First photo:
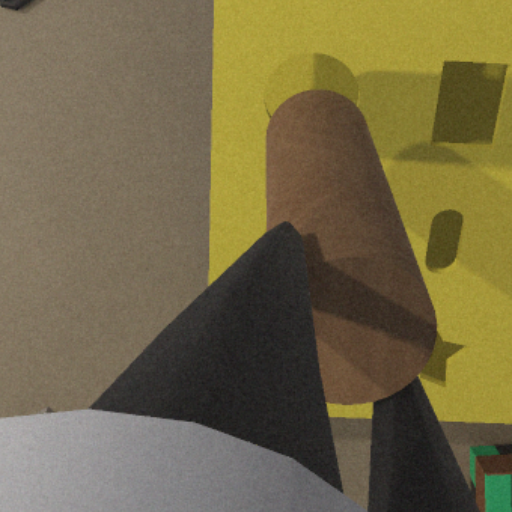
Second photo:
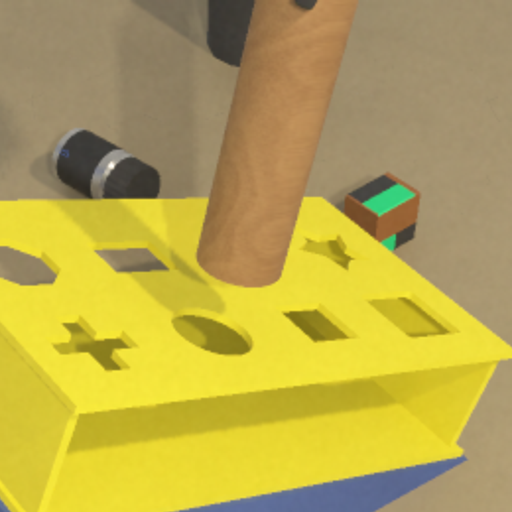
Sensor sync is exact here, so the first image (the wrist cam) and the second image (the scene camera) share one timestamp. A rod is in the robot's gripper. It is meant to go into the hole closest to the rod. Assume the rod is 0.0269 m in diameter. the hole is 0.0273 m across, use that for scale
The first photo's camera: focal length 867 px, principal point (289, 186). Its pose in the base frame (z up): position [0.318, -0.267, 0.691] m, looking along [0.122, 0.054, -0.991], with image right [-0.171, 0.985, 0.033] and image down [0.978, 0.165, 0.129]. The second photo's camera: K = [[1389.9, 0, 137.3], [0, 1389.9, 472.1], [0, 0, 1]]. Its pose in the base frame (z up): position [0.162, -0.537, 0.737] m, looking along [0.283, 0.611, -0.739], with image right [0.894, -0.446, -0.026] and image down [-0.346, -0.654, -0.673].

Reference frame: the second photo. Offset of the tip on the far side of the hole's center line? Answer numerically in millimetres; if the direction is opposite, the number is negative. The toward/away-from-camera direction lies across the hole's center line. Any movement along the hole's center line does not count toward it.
+1
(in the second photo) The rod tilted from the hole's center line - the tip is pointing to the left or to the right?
Right
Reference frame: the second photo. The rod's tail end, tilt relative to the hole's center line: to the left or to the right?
Left
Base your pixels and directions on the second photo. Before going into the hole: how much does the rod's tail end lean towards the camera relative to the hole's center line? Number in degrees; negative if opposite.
+6
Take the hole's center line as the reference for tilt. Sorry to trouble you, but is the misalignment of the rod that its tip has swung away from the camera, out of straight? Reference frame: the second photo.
Yes
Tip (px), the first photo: (317, 139)
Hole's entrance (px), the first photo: (311, 97)
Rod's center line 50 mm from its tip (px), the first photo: (331, 215)
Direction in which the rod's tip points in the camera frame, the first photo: [-0.03, -0.37, 0.93]
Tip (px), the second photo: (239, 263)
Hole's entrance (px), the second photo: (212, 331)
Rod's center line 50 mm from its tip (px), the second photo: (277, 112)
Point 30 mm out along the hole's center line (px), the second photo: (244, 248)
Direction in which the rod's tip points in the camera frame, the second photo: [-0.17, 0.76, 0.63]
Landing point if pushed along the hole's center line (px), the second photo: (213, 329)
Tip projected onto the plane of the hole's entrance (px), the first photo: (314, 100)
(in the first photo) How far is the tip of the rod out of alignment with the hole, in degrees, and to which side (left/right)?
2 degrees, left
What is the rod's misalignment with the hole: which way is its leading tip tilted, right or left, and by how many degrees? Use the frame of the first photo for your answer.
Left, 2 degrees
